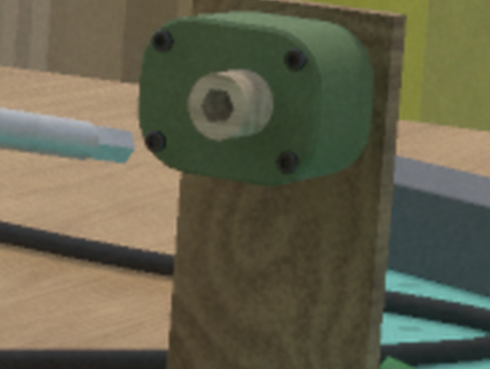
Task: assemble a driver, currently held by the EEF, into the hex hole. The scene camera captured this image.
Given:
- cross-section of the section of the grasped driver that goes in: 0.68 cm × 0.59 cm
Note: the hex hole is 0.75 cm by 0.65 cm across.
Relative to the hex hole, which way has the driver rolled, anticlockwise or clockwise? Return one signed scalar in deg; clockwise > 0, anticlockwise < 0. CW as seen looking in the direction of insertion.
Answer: 0

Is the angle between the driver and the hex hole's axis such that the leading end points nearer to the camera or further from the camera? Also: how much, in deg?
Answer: nearer, 3°

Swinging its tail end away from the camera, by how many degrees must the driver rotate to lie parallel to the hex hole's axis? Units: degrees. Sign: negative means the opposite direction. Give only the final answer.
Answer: -3

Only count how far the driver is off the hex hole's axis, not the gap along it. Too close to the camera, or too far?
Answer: Too far.

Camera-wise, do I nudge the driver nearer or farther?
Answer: nearer

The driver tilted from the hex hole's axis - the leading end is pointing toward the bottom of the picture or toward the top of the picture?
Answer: down

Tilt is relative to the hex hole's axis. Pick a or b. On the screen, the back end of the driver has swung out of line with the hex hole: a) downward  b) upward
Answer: b

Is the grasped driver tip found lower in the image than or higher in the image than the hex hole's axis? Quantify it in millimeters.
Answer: lower, 4.4 mm

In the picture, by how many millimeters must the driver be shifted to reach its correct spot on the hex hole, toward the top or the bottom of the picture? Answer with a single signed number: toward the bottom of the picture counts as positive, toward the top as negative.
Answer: -4.4 mm
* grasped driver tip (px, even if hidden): x=122, y=146
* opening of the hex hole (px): x=217, y=106
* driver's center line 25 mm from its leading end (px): x=22, y=131
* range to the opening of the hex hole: 46.4 cm
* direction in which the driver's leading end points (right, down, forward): [0.40, 0.14, 0.90]
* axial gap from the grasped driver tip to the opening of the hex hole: 29.0 mm
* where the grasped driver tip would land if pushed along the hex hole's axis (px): x=214, y=130
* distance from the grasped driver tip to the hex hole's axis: 4.7 mm
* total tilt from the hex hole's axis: 13°
